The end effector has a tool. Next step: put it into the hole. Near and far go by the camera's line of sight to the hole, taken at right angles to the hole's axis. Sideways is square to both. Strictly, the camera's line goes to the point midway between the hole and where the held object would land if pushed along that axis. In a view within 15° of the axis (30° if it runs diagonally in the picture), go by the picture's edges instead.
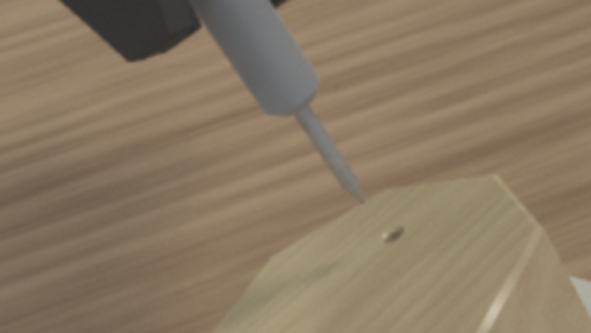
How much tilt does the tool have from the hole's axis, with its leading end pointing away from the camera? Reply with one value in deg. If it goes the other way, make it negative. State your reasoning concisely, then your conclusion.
Leading end at [363, 203]
30 mm back along its center line: [274, 70]
If it were straight, that would be at [279, 66]
The difference has a component of 0.5 px closer to the camera
At about 1.88 px/mm, that's 0.5 / 1.88 = 0.3 mm
Its back end leans asin(0.3 / 30) = 1° that way, so its leading end points farther from the camera
Answer: +1

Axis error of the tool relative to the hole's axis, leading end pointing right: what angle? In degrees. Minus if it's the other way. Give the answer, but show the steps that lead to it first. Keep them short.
Leading end at [363, 203]
30 mm back along its center line: [274, 70]
If it were straight, that would be at [279, 66]
The difference has a component of 6.1 px left
At about 5.95 px/mm, that's 6.1 / 5.95 = 1.0 mm
Its back end leans asin(1.0 / 30) = 2° that way, so its leading end points right
Answer: +2

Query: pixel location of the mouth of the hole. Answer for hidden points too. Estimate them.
[391, 235]

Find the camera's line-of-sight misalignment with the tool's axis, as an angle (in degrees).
64

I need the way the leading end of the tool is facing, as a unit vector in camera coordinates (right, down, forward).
[0.43, 0.75, 0.50]

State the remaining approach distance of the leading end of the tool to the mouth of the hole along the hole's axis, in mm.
9.5 mm

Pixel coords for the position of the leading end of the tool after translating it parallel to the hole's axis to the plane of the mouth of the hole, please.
[387, 243]
